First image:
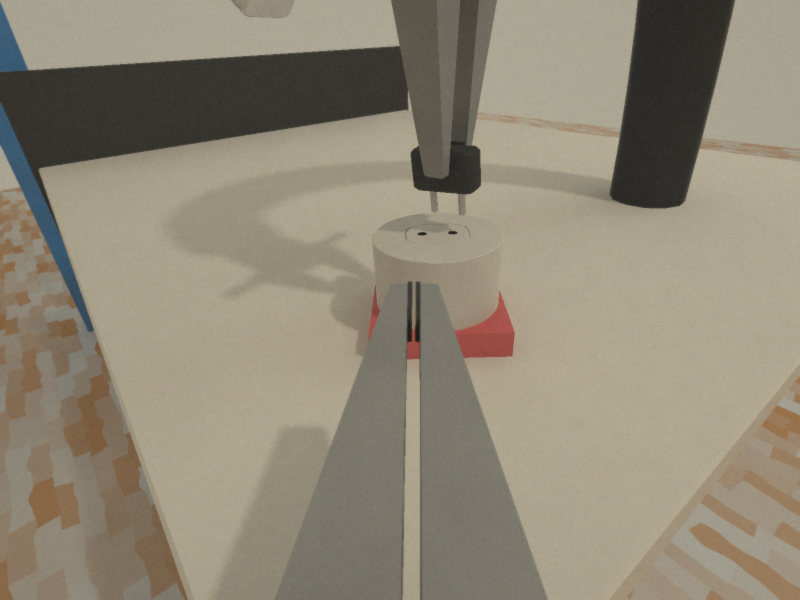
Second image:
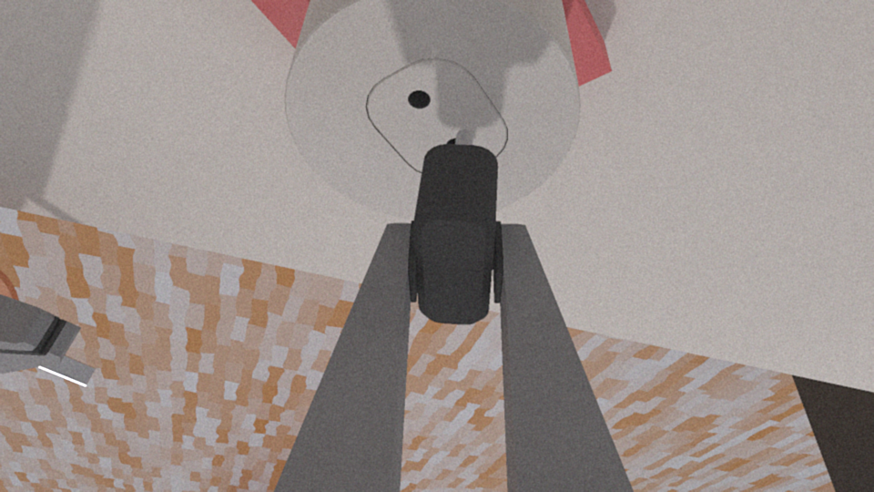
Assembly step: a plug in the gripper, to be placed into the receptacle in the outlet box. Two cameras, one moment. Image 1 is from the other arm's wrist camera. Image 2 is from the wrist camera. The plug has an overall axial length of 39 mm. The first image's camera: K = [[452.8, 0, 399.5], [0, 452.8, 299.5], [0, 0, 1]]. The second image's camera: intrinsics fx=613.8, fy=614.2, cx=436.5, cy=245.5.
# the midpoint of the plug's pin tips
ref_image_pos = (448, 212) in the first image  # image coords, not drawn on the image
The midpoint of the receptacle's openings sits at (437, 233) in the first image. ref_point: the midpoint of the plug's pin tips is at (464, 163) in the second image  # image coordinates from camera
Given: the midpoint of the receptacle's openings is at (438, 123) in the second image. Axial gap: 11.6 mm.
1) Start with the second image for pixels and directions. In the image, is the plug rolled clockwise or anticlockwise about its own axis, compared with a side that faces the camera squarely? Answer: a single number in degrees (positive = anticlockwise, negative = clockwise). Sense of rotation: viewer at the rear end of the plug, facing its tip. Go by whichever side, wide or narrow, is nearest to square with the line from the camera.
3
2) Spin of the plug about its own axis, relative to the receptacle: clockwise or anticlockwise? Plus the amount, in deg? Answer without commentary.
clockwise, 32°
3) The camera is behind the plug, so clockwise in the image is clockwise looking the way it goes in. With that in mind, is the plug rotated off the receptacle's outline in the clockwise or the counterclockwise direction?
It's rotated off in the clockwise direction.
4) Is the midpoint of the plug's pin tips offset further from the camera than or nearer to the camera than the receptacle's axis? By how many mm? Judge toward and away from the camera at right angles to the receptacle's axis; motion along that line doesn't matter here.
further, 4 mm
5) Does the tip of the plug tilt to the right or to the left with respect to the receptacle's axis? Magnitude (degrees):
right, 4°
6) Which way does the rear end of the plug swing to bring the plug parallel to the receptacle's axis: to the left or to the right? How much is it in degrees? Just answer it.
right, 4°
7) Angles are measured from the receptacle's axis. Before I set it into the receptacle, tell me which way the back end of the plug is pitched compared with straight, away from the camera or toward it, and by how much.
Toward the camera by 2°
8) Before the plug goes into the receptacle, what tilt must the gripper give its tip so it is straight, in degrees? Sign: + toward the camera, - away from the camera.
+2°
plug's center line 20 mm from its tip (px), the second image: (459, 216)
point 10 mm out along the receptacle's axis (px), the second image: (437, 148)
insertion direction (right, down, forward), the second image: [0.03, -0.77, 0.63]
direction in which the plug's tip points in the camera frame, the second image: [0.09, -0.74, 0.66]
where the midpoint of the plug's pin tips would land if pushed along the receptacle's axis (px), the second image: (464, 134)
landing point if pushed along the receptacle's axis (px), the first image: (448, 230)
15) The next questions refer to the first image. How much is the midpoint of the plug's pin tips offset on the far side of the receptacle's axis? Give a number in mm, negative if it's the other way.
5
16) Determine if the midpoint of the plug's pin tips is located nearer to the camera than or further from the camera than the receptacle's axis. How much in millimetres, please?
further, 5 mm
